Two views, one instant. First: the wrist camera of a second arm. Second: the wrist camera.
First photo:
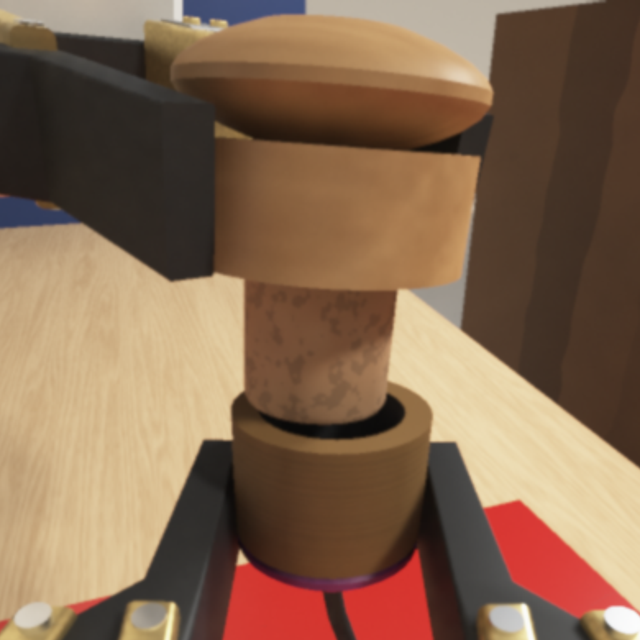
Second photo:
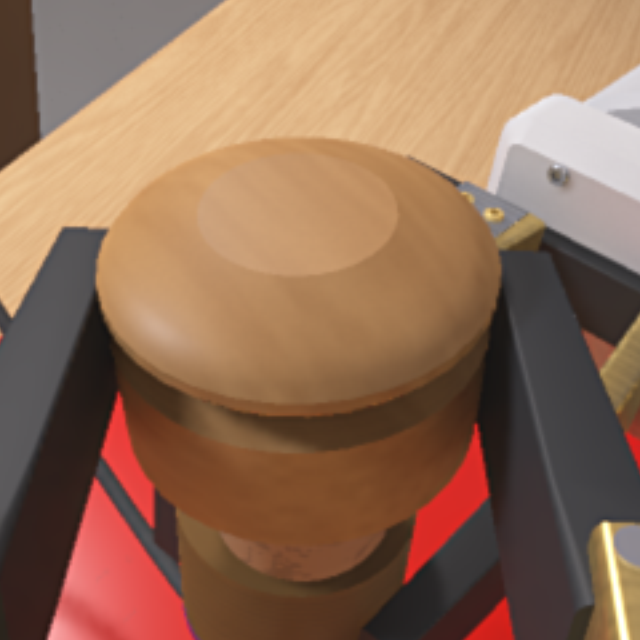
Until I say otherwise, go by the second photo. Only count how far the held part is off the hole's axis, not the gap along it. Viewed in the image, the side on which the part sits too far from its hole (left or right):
Right
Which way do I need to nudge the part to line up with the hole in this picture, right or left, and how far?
Left, 1.0 mm
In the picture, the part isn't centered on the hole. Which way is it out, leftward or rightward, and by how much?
Rightward, 1.0 mm
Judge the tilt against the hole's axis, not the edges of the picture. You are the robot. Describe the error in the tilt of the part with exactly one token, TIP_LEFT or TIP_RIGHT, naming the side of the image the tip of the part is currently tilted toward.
TIP_RIGHT
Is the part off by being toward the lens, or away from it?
Toward the lens, 3.9 mm.
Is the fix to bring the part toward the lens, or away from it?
Away from the lens, 3.9 mm.
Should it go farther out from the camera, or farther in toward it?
Farther out from the camera, 3.9 mm.
